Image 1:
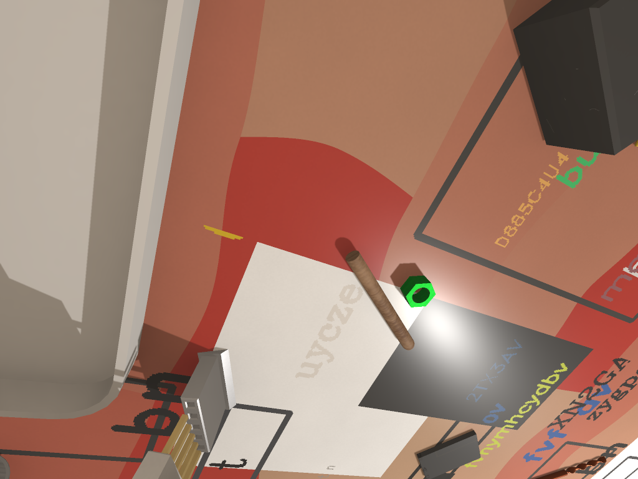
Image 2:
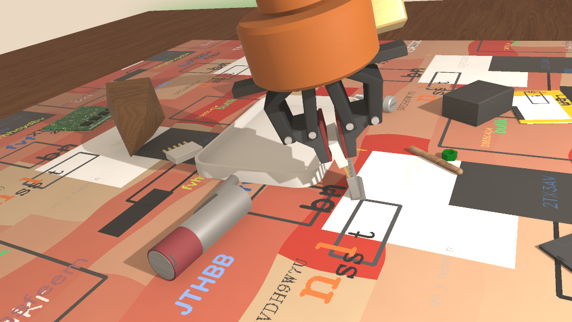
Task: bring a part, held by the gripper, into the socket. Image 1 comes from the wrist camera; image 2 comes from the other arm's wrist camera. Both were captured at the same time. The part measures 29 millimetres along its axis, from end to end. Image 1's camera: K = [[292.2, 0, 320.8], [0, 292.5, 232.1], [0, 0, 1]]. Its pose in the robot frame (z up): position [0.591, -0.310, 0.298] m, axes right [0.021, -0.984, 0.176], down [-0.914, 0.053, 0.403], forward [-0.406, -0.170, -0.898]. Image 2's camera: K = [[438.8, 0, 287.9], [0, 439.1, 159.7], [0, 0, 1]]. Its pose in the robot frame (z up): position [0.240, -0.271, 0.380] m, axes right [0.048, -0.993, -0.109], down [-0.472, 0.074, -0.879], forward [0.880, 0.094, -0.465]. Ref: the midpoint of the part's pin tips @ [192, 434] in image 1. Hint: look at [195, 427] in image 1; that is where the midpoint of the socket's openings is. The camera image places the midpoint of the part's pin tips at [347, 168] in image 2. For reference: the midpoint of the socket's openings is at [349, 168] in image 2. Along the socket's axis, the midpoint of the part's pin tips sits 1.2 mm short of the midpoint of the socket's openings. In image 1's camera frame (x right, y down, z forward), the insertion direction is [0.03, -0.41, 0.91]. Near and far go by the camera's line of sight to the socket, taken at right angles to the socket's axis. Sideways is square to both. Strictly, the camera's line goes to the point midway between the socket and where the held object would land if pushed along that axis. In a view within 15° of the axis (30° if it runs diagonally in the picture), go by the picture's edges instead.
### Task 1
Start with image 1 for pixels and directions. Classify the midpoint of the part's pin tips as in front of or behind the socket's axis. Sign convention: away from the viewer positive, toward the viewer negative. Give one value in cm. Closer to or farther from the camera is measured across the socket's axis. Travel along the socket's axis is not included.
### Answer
0.16

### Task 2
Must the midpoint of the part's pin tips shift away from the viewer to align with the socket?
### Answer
no

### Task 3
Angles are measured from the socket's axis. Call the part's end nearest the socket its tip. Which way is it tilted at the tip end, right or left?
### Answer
right

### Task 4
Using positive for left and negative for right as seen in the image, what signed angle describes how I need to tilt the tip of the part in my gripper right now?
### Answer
4°

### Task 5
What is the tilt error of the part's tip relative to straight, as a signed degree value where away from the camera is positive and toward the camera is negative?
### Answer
-7°

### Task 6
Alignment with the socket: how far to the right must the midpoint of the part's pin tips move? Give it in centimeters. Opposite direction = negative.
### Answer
0.00

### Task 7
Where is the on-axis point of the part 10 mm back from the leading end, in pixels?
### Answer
[173, 473]

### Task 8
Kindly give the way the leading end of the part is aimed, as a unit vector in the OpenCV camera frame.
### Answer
[0.15, -0.48, 0.86]

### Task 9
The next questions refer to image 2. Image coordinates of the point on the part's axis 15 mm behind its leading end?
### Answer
[339, 150]

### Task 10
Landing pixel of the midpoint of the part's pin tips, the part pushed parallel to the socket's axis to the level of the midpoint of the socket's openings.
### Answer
[348, 169]

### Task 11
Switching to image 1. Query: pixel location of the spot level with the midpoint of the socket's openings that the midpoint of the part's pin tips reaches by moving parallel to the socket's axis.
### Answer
[194, 430]
